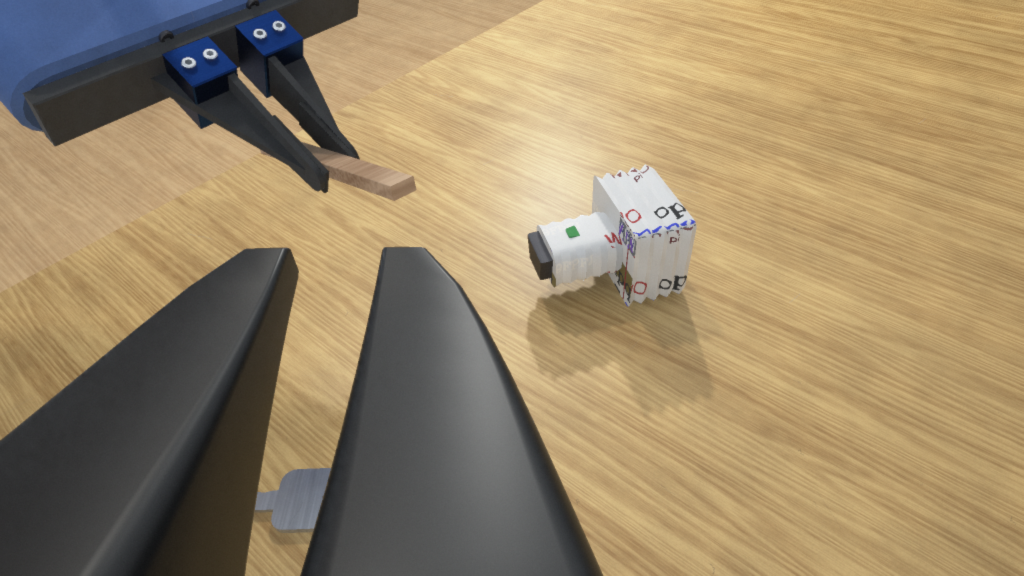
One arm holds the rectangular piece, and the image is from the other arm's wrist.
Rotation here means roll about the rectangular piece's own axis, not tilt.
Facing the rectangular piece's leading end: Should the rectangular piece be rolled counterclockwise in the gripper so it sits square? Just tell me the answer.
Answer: yes
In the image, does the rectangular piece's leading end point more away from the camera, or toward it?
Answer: toward
